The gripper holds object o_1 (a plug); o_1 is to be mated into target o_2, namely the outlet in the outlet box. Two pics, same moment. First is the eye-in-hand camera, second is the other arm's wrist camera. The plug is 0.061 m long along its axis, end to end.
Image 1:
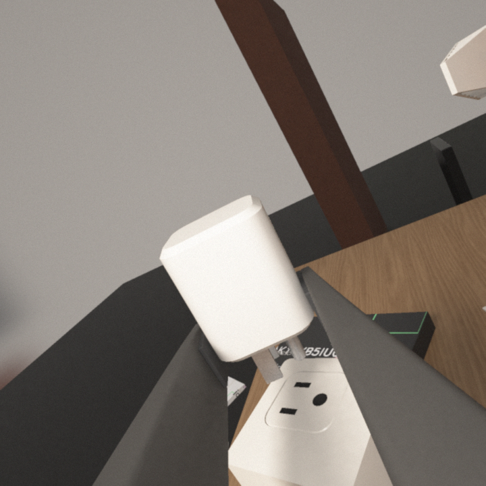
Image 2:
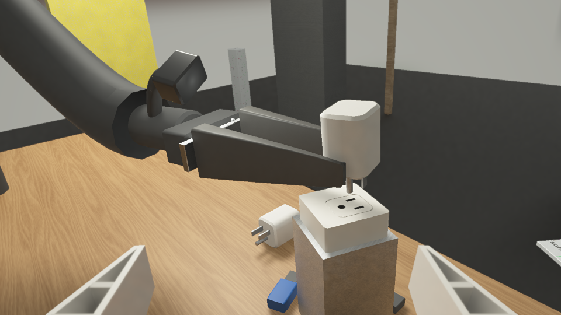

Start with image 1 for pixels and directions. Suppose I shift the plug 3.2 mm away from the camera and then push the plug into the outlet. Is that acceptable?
No. That move goes the wrong way. Swing the plug's rear end 2 deg left, pivoting on its lower end. Twist it 37 deg clockwise, as seen from its rear end. Shift the plug 3.2 mm towards the camera. Then slide it straight in.

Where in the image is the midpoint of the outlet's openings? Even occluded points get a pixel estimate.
[306, 398]

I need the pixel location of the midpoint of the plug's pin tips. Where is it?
[286, 363]

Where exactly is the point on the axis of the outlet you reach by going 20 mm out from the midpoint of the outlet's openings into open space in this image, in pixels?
[281, 356]

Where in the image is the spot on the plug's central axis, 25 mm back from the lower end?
[256, 308]

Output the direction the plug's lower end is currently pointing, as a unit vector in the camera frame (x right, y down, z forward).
[0.45, 0.86, 0.25]

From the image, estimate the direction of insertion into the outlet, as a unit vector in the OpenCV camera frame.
[0.49, 0.84, 0.22]

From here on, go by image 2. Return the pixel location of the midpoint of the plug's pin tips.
[353, 188]

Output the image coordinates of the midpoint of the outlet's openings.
[348, 205]

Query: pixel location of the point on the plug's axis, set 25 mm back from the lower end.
[352, 157]

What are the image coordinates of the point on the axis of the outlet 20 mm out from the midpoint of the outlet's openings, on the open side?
[348, 181]

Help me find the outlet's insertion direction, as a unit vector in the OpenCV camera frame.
[0.07, 0.91, 0.40]

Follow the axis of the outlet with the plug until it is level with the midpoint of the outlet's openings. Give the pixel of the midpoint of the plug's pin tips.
[352, 206]

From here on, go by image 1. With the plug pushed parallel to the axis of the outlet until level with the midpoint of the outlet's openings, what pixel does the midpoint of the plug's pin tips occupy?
[304, 393]

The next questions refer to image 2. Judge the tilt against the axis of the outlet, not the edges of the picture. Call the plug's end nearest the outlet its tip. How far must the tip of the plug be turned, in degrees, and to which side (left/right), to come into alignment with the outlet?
2 degrees, left

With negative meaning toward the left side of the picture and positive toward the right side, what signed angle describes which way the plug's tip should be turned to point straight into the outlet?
-2°
